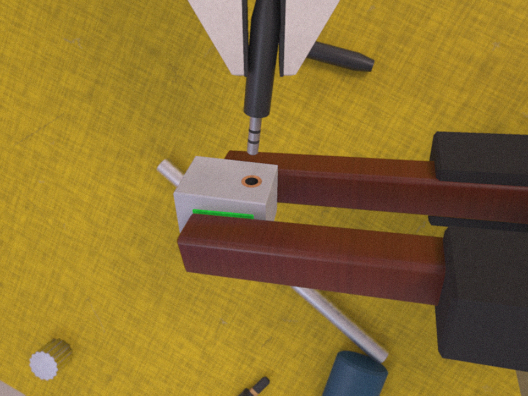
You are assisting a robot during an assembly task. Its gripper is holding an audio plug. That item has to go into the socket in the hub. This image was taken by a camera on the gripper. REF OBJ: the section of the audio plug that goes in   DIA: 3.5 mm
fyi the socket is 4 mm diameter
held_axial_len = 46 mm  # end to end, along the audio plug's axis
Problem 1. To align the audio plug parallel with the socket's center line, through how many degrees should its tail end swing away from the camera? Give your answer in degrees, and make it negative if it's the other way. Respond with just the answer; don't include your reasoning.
0
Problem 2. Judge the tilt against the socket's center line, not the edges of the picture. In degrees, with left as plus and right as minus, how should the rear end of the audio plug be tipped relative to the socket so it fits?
+6°
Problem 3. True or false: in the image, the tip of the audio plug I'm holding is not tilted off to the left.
False
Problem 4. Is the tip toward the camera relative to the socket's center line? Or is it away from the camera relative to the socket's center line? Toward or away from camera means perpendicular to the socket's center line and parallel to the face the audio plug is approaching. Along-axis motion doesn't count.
Away
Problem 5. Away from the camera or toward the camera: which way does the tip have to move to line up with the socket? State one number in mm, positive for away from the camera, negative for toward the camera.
-7.5
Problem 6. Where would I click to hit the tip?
(252, 152)
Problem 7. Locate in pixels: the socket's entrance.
(251, 181)
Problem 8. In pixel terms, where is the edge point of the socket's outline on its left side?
(244, 181)
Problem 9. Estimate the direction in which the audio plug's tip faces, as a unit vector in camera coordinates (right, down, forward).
[-0.10, 0.78, 0.61]
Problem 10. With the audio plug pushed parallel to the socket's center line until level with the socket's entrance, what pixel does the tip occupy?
(252, 166)
